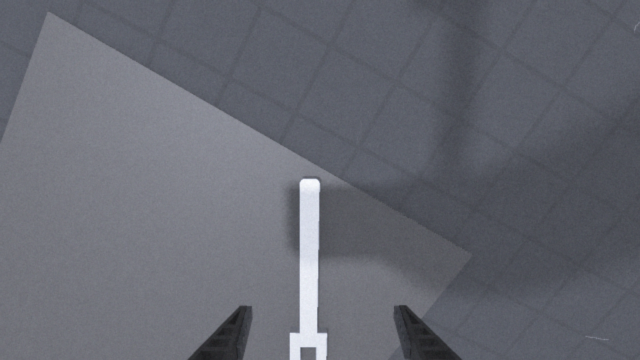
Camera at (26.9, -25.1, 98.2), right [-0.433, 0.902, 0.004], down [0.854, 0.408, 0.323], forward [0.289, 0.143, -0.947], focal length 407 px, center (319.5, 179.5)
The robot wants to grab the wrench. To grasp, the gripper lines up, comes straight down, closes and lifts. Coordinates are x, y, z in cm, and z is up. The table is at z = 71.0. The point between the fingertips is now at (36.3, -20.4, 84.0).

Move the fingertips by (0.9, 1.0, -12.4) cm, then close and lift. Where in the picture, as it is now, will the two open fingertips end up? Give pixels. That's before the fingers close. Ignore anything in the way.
(287, 216) and (369, 216)

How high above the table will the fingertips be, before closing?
0.6 cm

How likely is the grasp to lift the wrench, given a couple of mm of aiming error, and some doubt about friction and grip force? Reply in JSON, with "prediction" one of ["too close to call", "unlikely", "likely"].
{"prediction": "too close to call"}

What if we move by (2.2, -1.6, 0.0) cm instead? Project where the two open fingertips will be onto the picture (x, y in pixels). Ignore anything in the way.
(196, 337) and (334, 337)

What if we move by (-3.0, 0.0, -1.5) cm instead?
(284, 236) and (421, 236)
